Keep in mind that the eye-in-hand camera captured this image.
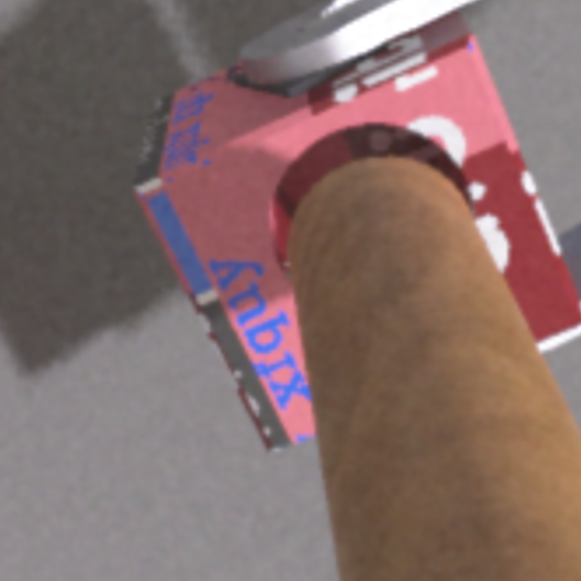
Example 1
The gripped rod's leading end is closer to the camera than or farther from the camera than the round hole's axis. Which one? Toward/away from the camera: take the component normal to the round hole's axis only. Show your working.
Tip at (381, 247), round hole at (372, 223)
Gap along the axis ≈ 17.8 mm
Pushed straight in, it lands at (370, 198)
Its miss has a component of 25.4 px closer to the camera
Scale that way ≈ 7.86 px/mm
Offset = 25.4 / 7.86 = 3.2 mm
So: Closer
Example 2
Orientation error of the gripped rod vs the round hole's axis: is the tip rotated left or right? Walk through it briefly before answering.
Tip at (381, 247)
50 mm back along its center line: (451, 466)
If it were straight, that would be at (427, 456)
The difference has a component of 21.4 px right
At about 12.56 px/mm, that's 21.4 / 12.56 = 1.7 mm
Its back end leans asin(1.7 / 50) = 2° that way, so its tip points left
So: Left
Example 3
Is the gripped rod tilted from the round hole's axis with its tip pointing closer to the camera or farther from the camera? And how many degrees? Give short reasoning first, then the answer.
If it were straight, the gripped rod would be seen about 20° from end-on
It's seen about 22° from end-on
Its back end leans 22 - 20 = 2° farther from the camera, so its tip points closer to the camera
So: 2° closer
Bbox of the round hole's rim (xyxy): [269, 123, 475, 319]
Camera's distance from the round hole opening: 18.6 cm
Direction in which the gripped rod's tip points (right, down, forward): [-0.03, -0.43, 0.90]
